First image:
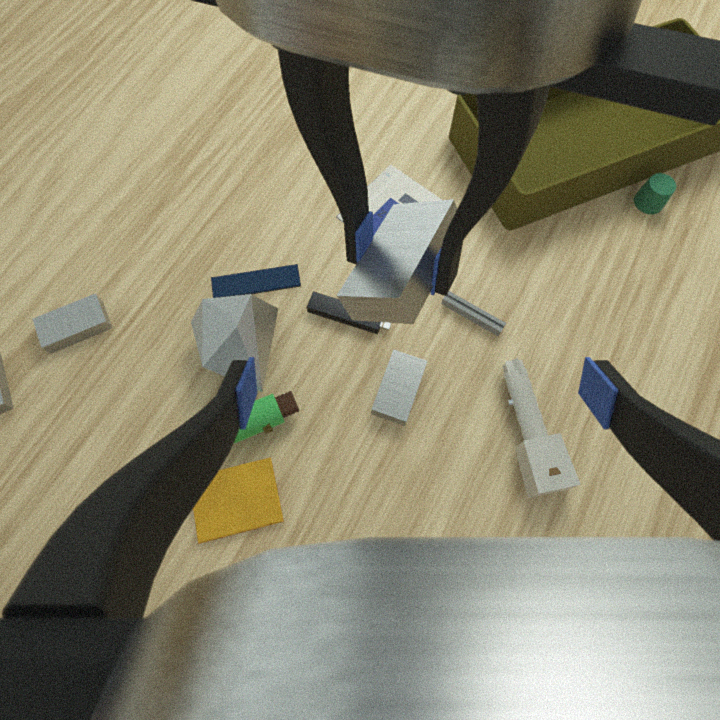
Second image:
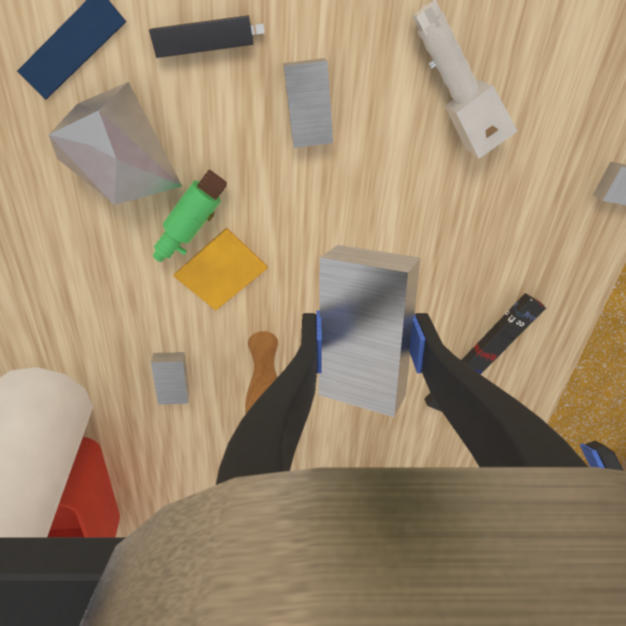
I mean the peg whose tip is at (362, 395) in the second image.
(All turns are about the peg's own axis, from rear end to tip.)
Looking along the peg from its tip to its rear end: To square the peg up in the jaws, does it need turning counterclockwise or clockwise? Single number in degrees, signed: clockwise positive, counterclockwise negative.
26.1

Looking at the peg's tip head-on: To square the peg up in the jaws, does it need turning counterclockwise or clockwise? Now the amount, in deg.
clockwise, 26.1 degrees
